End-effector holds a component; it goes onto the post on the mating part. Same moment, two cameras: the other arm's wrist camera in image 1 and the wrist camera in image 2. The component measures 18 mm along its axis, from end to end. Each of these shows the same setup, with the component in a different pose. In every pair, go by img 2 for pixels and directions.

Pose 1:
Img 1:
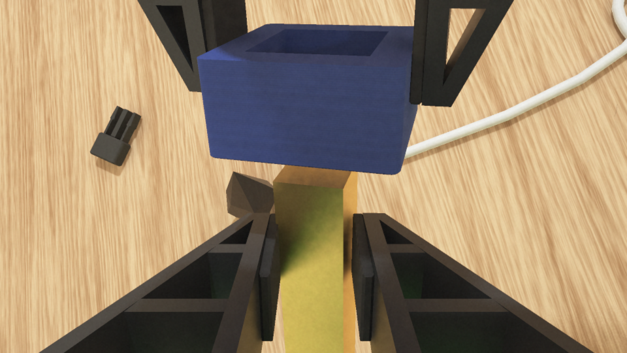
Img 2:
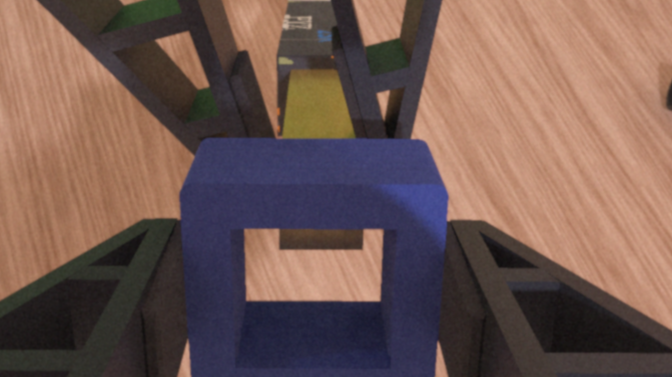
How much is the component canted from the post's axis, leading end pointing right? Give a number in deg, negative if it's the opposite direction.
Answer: 0
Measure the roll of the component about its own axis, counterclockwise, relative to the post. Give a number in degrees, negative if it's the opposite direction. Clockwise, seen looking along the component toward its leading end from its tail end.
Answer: 0
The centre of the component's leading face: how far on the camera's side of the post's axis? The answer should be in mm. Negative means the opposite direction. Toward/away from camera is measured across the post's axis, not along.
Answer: -1.2
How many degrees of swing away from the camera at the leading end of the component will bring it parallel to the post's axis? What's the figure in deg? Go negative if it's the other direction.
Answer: 0
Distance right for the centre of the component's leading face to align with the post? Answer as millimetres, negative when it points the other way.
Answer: +1.3
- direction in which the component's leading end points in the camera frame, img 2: [0.00, -0.35, 0.94]

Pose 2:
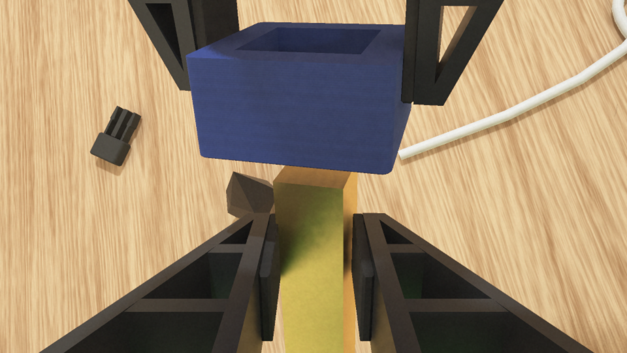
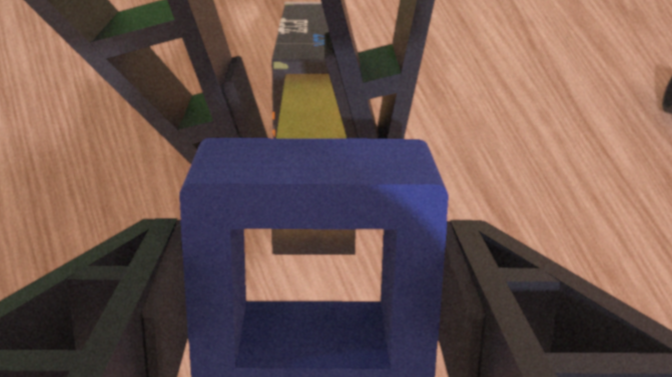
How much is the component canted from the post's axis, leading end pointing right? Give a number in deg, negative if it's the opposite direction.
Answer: 0
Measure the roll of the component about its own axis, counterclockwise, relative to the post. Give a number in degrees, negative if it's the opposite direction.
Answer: 0
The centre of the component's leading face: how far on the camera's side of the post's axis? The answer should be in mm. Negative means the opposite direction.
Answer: 0.0
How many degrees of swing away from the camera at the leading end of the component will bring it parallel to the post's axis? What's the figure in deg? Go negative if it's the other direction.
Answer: 0
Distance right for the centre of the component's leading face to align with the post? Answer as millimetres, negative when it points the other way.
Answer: 0.0
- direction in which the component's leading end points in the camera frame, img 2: [0.00, -0.35, 0.94]
